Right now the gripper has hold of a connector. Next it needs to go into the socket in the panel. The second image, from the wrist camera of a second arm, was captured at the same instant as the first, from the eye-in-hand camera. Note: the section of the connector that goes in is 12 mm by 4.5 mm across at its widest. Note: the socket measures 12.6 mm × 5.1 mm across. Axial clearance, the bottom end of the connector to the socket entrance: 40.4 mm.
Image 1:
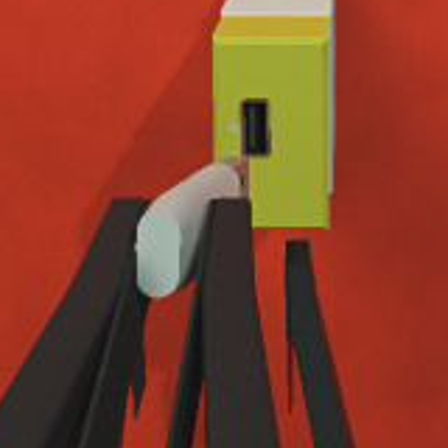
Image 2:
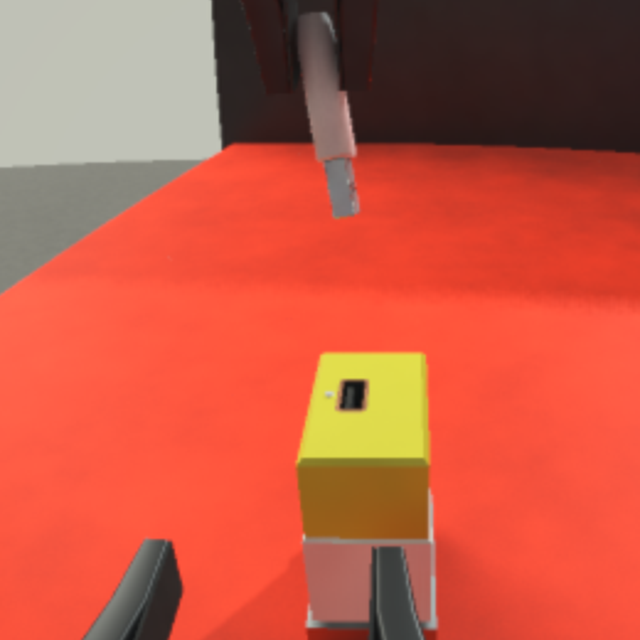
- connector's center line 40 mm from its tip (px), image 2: (314, 28)
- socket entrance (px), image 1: (255, 128)
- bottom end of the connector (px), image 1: (237, 189)

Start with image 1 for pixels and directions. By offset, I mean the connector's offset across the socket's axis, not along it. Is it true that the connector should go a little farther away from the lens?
Yes

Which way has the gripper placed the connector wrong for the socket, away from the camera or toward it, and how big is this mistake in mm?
Toward the camera, 4.4 mm.

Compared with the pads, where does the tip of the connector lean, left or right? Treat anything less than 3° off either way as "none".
right
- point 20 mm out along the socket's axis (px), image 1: (247, 165)

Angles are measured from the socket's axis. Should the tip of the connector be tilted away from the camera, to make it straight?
No

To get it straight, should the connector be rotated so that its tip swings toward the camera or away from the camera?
Toward the camera
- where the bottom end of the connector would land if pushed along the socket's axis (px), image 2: (355, 384)
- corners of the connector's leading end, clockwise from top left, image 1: (226, 155), (249, 157), (248, 223), (224, 222)
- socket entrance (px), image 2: (352, 394)
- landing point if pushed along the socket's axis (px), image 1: (256, 110)
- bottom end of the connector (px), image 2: (347, 215)
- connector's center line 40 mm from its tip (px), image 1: (163, 249)

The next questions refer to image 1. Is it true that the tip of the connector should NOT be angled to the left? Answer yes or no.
no

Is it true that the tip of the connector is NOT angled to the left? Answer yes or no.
yes
